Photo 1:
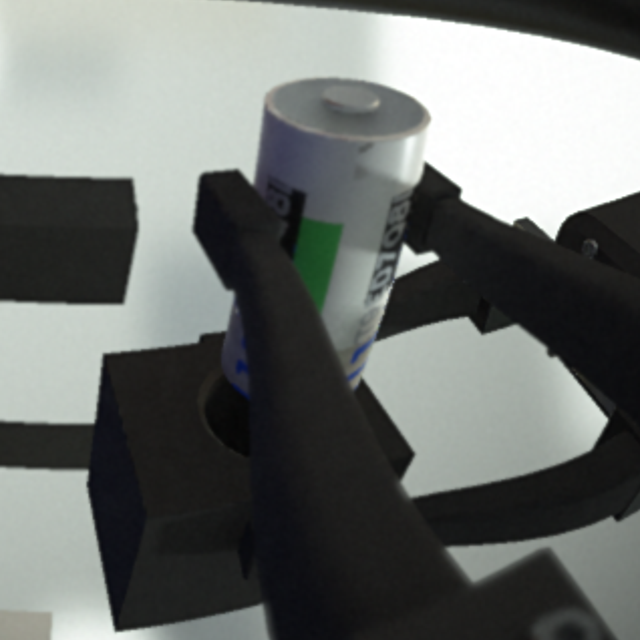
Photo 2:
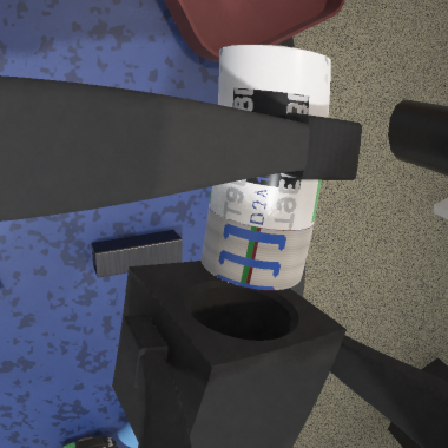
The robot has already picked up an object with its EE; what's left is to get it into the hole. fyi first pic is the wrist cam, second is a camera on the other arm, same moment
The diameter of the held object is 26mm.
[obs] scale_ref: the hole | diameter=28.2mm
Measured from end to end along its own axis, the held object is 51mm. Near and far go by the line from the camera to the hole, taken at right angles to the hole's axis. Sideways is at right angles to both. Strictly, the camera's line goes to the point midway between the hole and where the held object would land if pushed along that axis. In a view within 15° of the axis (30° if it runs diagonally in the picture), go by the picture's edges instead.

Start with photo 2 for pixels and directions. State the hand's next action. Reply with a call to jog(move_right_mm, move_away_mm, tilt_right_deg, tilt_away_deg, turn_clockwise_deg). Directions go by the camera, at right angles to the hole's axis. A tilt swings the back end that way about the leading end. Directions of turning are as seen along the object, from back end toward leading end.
jog(0.0, 0.0, 0, 0, 0)
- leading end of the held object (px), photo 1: (291, 362)
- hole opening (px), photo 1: (279, 403)
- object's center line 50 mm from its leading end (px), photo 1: (349, 104)
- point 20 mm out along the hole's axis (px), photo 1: (302, 324)
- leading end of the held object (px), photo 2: (251, 267)
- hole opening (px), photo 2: (242, 306)
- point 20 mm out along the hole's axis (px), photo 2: (258, 231)
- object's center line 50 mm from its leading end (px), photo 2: (275, 53)
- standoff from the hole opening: 10.8 mm
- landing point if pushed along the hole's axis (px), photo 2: (242, 306)
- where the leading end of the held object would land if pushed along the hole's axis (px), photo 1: (279, 403)
